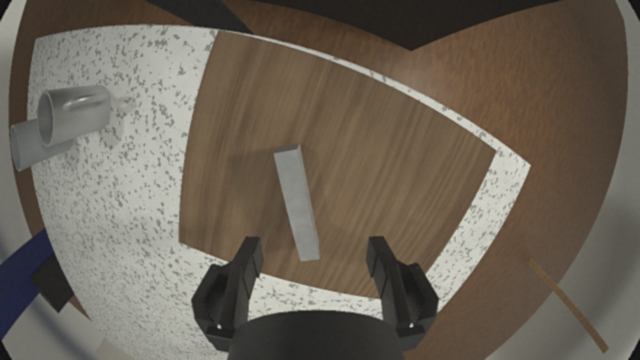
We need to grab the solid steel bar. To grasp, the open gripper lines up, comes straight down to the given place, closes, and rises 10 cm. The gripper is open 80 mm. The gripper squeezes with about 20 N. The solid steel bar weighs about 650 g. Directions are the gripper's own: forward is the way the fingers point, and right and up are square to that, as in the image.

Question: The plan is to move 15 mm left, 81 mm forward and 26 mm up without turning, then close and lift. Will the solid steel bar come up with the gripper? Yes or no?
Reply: Yes

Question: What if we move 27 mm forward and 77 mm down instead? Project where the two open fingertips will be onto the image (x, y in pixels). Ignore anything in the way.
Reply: [277, 289] and [352, 289]

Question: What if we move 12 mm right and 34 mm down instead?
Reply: [281, 280] and [375, 278]
